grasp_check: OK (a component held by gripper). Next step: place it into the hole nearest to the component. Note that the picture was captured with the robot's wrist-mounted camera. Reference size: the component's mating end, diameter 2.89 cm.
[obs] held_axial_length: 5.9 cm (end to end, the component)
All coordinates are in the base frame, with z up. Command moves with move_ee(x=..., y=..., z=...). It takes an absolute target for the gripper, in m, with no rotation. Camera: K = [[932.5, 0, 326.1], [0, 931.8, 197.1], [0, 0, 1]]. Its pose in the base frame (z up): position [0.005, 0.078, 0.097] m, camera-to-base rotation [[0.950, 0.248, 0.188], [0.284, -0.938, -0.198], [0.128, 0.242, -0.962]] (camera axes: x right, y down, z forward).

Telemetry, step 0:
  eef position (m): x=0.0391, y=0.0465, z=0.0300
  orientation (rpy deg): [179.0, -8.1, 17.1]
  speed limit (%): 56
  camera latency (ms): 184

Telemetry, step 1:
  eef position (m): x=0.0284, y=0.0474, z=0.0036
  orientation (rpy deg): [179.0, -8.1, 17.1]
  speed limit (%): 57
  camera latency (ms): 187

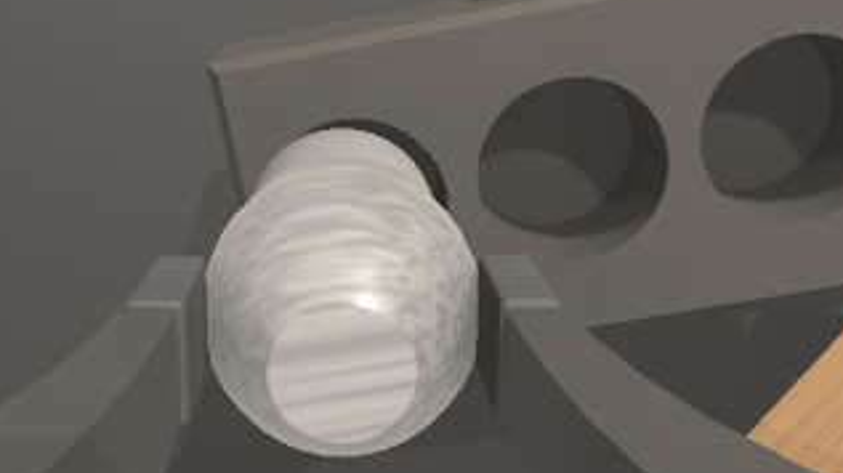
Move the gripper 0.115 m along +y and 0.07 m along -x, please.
move_ee(x=-0.0416, y=0.1624, z=0.0036)

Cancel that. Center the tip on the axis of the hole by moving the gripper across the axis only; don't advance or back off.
move_ee(x=0.0303, y=0.0486, z=0.0040)
